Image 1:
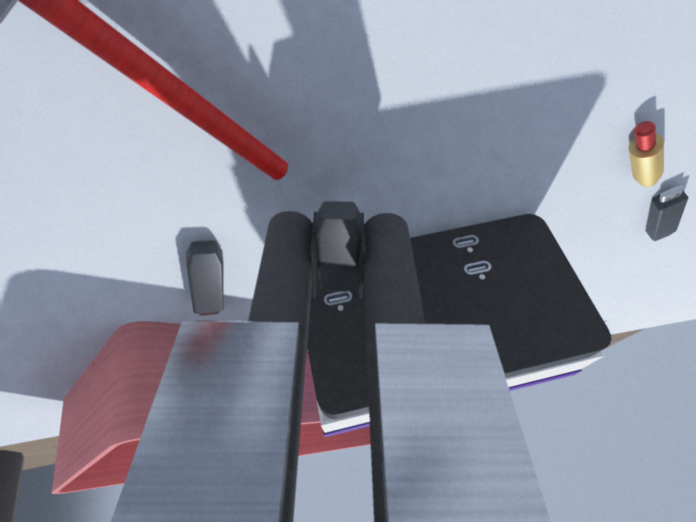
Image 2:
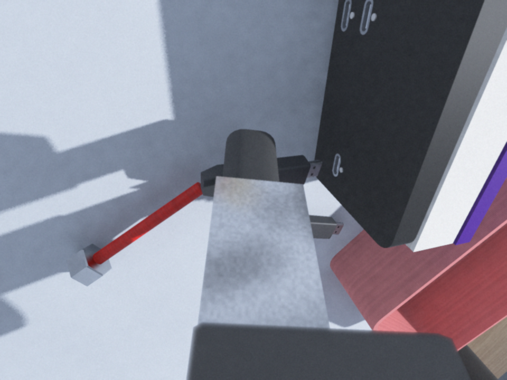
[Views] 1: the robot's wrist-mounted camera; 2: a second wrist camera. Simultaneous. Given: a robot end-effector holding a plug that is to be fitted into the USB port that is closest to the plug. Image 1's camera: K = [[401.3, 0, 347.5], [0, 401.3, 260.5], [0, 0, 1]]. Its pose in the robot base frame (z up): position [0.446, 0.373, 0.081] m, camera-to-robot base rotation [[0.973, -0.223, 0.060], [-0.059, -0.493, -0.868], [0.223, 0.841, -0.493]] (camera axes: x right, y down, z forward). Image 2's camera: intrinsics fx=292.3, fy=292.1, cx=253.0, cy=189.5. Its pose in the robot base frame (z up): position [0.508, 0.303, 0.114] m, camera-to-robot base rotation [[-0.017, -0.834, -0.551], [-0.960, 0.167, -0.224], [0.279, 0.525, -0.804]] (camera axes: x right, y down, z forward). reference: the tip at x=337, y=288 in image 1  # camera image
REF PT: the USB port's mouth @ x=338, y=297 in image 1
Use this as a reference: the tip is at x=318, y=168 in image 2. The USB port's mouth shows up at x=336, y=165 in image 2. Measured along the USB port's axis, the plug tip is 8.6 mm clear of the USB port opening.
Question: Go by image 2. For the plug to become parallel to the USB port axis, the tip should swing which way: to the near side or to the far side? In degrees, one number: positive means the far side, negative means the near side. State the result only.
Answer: -4
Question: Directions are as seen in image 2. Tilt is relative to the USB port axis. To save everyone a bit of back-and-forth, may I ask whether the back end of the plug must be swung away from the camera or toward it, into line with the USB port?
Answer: Away
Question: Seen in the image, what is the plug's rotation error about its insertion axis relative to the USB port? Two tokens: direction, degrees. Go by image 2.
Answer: clockwise 13
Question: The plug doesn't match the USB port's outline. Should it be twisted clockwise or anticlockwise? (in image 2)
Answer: anticlockwise
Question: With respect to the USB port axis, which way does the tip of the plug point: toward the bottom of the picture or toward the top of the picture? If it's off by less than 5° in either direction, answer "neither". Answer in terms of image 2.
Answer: neither
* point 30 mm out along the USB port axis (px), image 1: x=334, y=255
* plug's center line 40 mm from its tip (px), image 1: x=338, y=228
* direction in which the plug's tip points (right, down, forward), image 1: [-0.03, 0.45, 0.89]
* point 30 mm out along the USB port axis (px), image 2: x=268, y=173
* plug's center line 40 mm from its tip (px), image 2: x=224, y=180
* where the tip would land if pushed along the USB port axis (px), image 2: x=337, y=165
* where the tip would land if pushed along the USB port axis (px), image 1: x=338, y=299
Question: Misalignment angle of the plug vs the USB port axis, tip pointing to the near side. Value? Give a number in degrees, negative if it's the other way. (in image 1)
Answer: -4
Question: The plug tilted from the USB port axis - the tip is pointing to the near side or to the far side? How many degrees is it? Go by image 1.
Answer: far side, 4°
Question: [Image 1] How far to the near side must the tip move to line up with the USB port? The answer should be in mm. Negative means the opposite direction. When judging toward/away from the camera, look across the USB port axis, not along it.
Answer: -0.6
